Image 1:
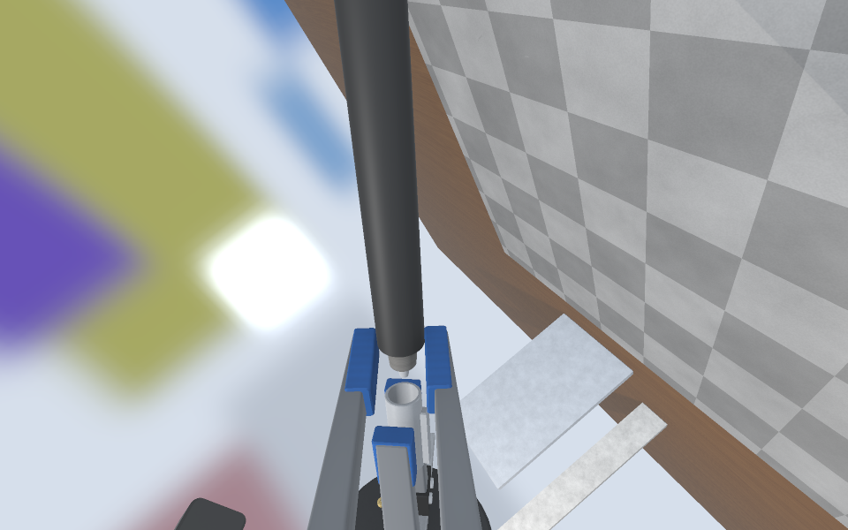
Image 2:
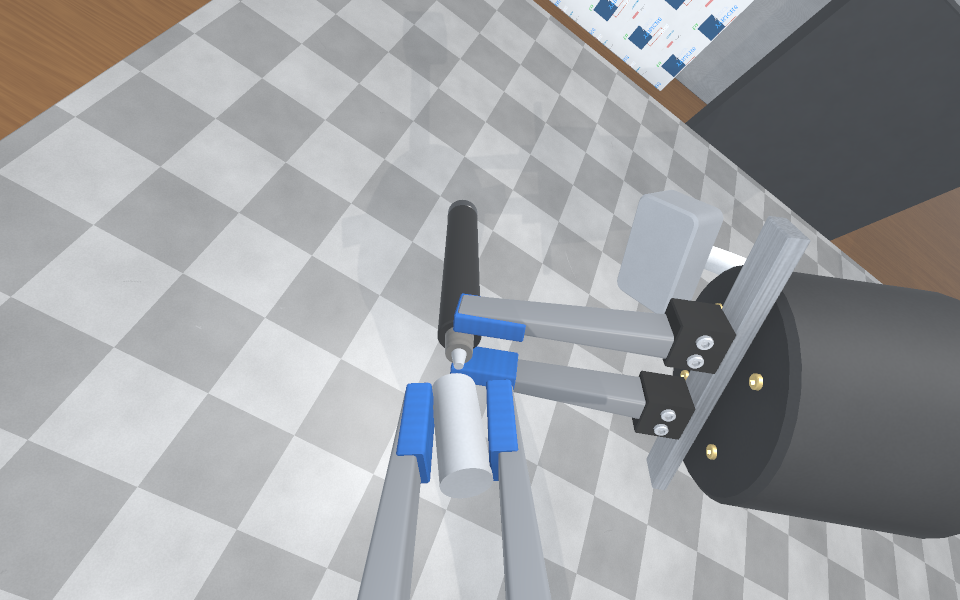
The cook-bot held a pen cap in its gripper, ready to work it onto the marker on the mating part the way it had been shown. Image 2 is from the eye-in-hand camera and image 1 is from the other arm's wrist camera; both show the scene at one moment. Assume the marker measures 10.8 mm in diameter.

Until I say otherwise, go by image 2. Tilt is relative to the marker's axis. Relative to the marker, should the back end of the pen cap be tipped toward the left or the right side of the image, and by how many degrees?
Toward the left side, 8 degrees

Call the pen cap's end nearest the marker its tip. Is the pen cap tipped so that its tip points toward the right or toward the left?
Its tip points toward the left.

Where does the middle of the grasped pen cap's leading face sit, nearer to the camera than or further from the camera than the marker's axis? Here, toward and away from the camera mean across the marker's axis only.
nearer

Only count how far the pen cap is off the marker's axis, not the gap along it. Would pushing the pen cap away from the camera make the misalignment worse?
No

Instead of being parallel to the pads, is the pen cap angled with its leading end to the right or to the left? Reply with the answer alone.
left
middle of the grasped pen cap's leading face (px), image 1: (403, 393)
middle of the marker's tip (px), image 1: (404, 374)
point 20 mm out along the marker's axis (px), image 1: (407, 412)
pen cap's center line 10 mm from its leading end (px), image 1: (404, 414)
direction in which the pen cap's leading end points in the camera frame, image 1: [-0.05, -0.93, -0.35]
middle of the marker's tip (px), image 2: (458, 366)
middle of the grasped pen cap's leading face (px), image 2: (453, 388)
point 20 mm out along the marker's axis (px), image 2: (457, 412)
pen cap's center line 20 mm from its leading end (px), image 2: (460, 441)
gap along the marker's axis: 1.11 cm
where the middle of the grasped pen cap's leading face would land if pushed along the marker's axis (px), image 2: (454, 363)
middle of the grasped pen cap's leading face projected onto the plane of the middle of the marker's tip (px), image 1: (401, 371)
